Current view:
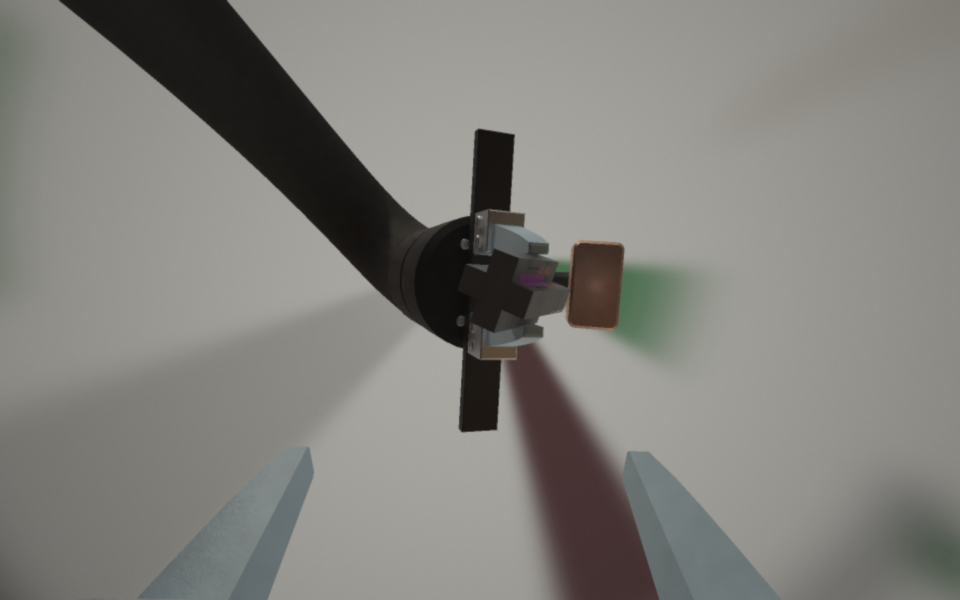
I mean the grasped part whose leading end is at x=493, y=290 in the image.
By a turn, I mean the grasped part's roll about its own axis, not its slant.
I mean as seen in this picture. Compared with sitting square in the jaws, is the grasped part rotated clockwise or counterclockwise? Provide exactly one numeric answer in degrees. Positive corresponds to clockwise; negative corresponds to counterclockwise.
+17
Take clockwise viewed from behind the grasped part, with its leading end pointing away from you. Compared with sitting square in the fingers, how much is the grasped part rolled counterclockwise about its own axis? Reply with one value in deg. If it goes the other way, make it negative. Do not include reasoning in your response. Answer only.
+17
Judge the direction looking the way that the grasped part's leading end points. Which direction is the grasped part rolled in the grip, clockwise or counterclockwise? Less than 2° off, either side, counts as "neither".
counterclockwise
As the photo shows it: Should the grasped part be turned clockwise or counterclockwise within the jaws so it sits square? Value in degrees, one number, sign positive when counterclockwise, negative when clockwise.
+17
